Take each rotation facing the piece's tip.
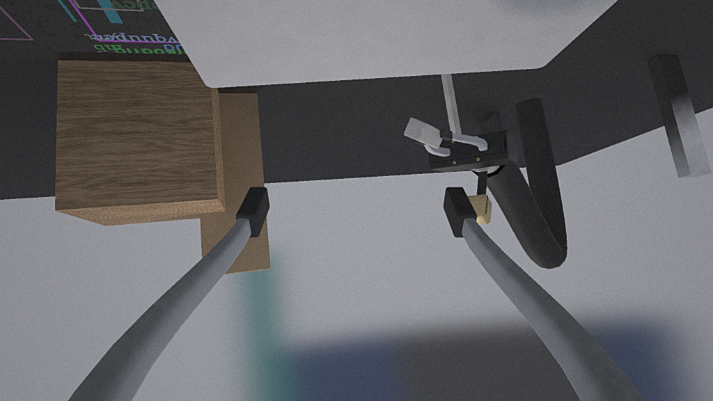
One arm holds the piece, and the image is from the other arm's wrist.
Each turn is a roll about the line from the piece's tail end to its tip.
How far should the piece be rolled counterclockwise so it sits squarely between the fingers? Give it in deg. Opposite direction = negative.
29.7

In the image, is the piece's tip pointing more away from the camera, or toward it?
toward
